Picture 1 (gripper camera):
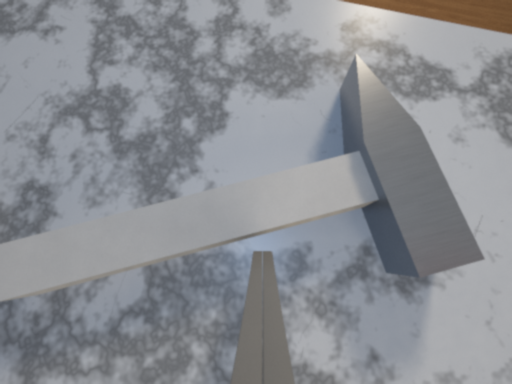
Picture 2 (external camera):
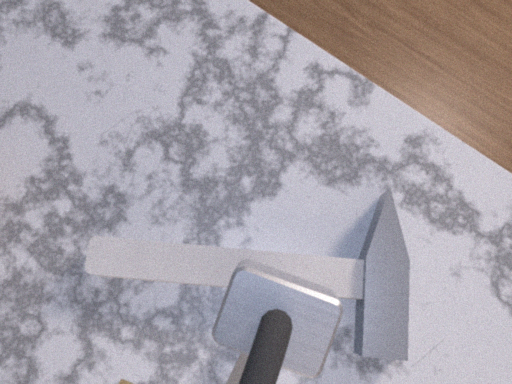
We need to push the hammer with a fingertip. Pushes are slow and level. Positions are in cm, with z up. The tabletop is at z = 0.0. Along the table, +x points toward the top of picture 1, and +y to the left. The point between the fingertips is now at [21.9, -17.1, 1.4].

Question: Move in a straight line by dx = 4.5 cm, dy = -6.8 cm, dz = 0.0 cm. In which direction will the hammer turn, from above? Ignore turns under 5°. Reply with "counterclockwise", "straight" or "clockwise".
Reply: clockwise
